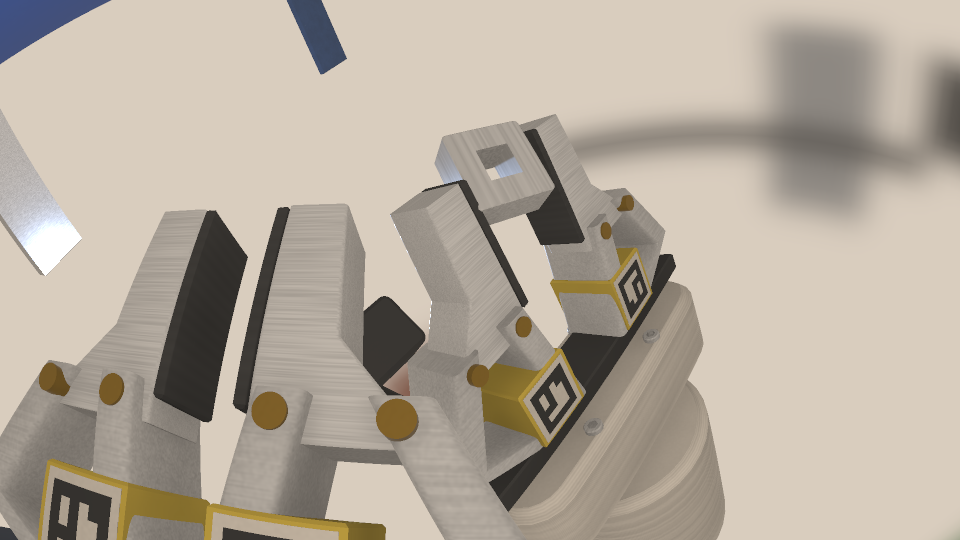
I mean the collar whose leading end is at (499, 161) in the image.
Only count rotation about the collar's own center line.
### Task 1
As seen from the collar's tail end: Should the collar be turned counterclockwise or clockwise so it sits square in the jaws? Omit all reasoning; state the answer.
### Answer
clockwise
